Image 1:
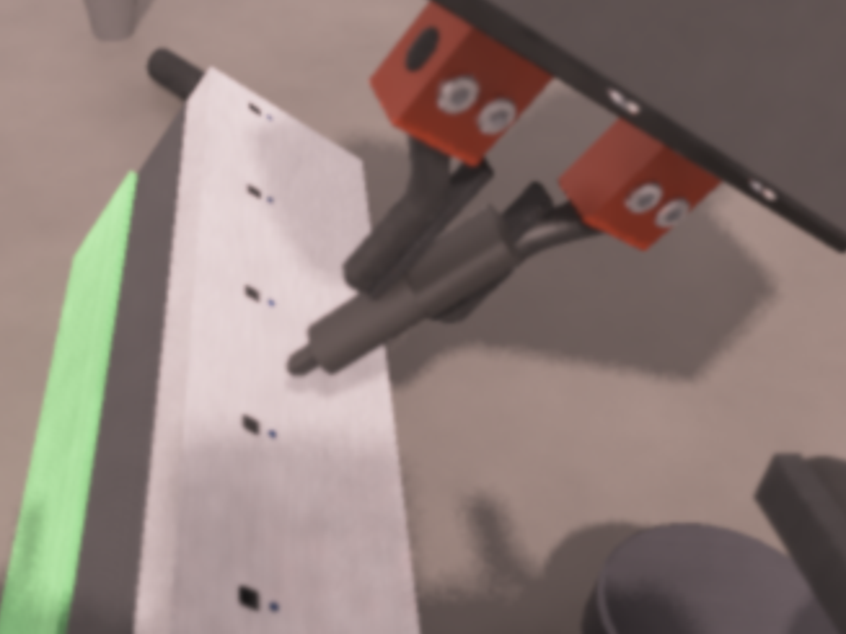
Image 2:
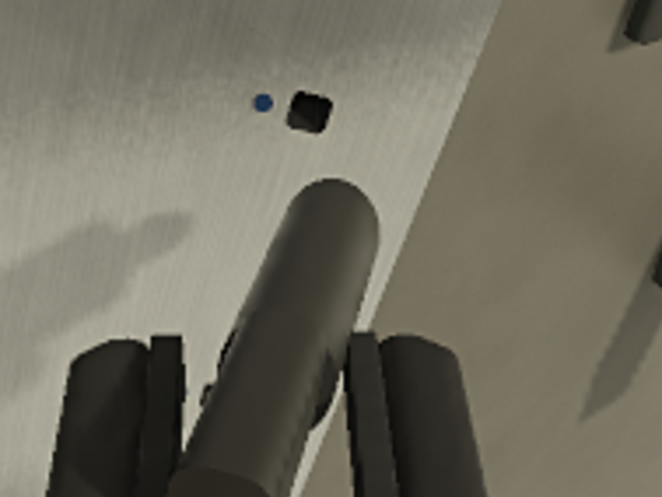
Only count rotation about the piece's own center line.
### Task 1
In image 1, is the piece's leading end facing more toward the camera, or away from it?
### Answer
Away
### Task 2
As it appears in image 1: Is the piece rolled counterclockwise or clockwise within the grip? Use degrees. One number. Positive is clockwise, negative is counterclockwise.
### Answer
8
